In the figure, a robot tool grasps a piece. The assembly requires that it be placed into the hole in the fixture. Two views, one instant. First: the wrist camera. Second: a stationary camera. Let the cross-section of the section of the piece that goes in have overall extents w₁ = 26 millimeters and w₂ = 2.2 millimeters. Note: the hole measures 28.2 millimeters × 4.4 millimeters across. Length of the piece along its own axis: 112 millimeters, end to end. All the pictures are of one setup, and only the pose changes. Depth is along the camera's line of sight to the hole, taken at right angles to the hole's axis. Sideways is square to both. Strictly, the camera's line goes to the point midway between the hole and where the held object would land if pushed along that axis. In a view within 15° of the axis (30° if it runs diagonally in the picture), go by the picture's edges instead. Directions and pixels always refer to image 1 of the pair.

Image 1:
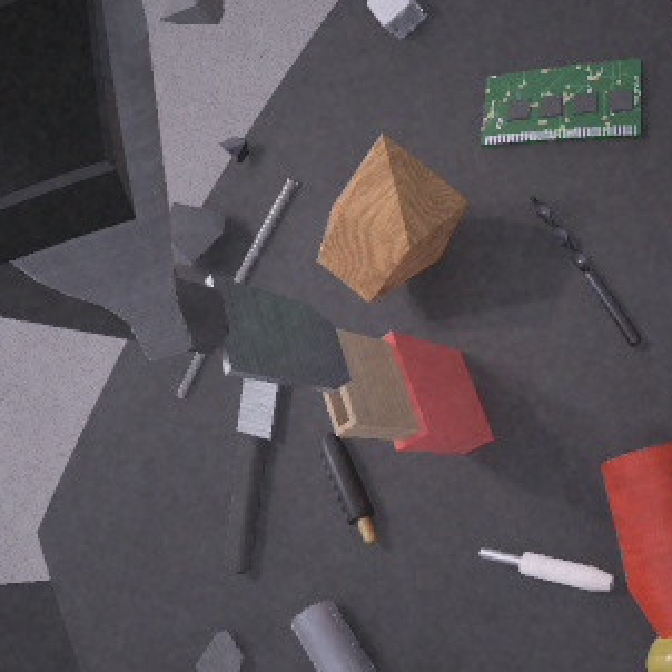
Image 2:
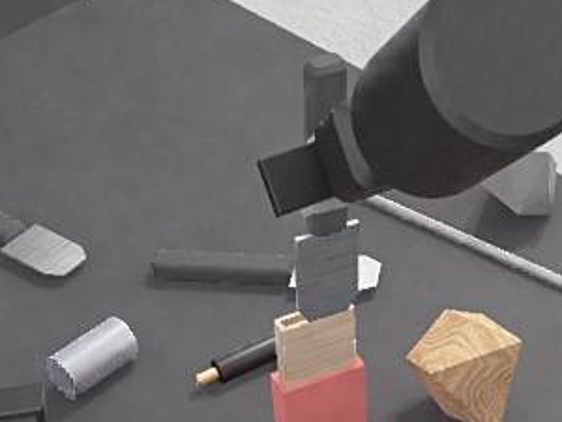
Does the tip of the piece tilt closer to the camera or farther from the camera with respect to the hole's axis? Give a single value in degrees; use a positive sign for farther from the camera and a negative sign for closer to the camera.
-1

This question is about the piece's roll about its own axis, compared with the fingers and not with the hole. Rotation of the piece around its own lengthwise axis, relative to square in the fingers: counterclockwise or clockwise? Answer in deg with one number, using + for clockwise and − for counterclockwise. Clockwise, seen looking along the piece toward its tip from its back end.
0

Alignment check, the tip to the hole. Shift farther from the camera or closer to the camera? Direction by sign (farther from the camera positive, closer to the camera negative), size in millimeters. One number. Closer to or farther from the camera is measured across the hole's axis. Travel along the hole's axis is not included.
9
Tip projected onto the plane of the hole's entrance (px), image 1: (358, 356)

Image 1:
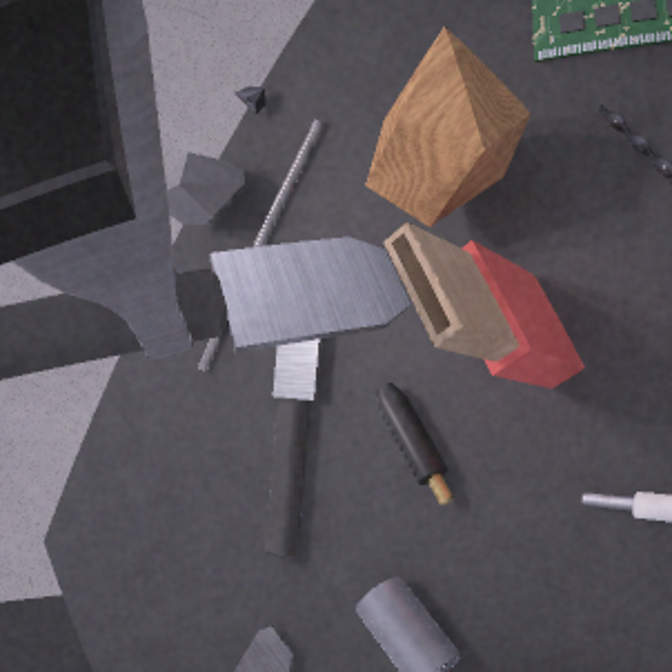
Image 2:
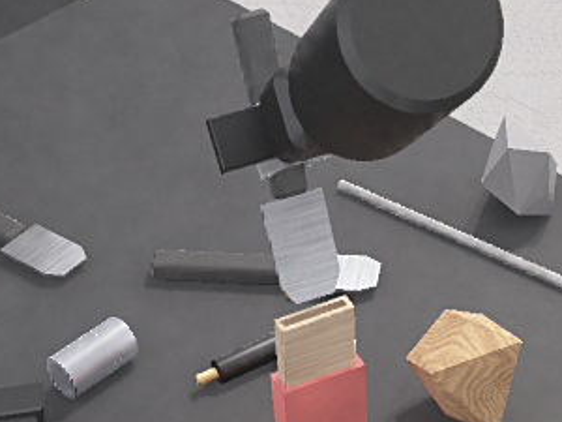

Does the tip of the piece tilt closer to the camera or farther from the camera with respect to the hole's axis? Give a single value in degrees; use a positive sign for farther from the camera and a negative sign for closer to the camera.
-23

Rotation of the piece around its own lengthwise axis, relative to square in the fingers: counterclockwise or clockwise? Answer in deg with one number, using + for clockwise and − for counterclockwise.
-4

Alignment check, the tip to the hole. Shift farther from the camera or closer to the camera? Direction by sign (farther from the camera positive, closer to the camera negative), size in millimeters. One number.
-3
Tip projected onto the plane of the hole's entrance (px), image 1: (409, 282)

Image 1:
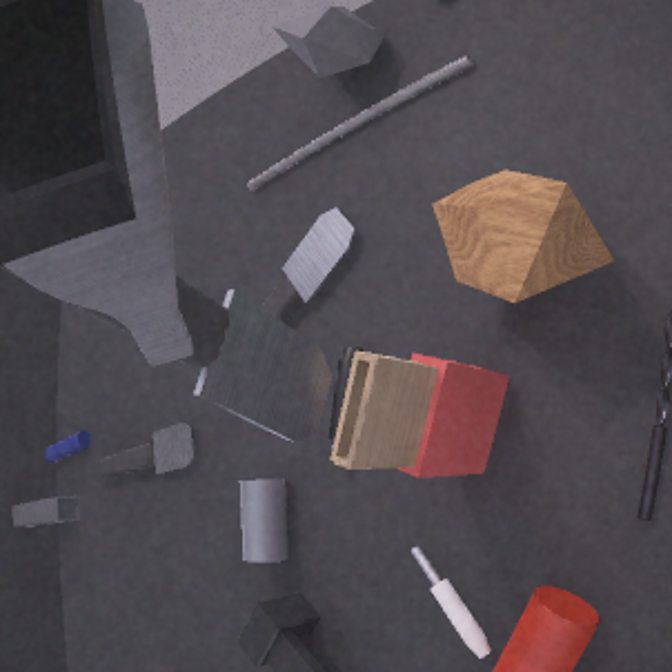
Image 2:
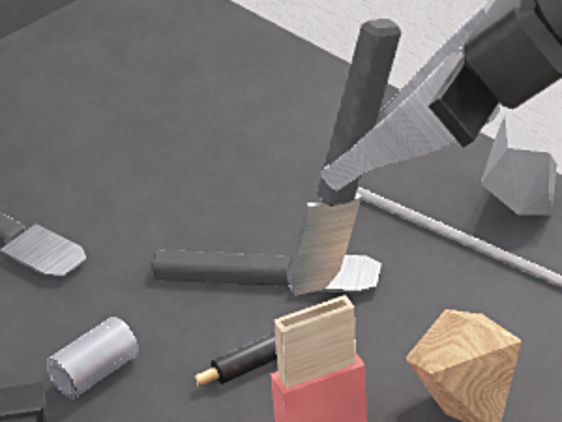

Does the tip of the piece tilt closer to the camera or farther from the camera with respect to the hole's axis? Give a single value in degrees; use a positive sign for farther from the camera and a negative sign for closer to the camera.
4

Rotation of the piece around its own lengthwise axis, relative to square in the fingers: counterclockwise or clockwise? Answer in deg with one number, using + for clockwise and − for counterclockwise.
30

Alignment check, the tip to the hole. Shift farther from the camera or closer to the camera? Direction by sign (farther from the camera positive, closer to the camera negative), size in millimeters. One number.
-3
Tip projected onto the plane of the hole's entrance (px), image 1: (344, 406)

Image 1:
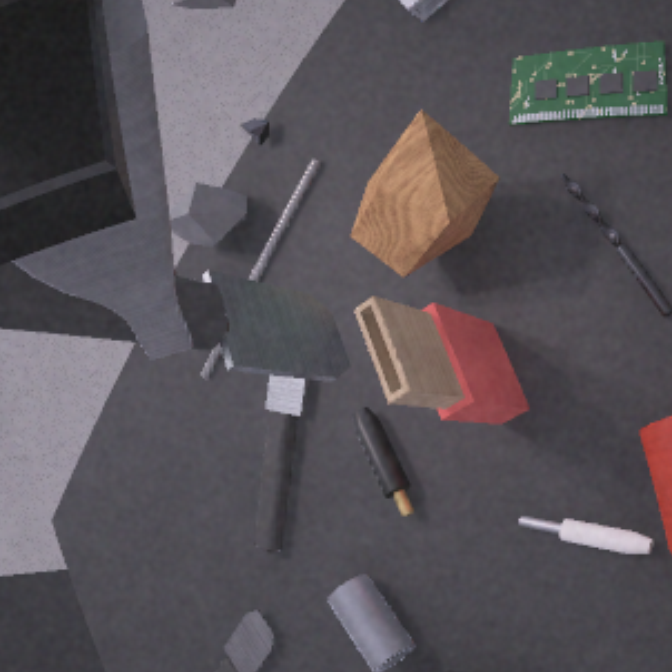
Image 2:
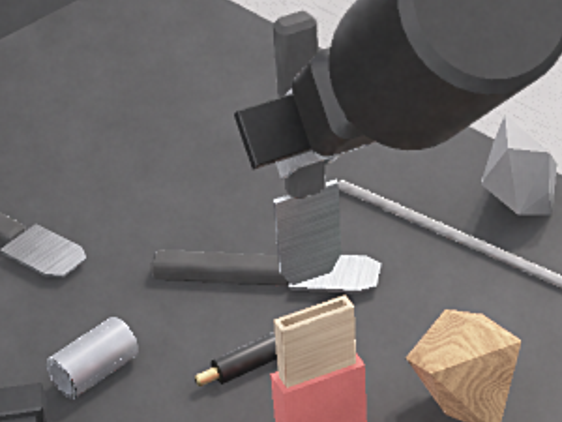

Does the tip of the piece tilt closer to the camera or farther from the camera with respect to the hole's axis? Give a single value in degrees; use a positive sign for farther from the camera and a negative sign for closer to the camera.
0

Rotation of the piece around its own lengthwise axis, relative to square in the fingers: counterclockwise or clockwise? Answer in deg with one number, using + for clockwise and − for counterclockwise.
0

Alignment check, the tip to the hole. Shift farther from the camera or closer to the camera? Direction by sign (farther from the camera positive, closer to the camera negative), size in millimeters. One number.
0
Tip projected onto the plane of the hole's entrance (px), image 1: (380, 348)
